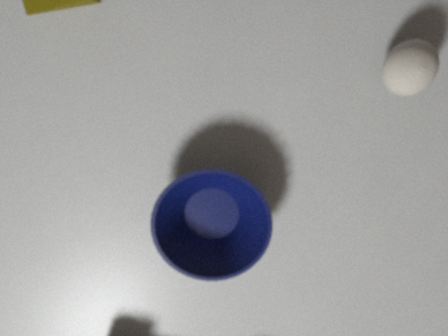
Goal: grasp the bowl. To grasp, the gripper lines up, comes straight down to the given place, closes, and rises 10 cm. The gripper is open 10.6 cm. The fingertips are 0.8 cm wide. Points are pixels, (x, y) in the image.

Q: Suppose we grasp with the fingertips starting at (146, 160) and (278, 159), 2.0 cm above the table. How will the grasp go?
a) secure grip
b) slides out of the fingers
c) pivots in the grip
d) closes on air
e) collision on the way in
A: b
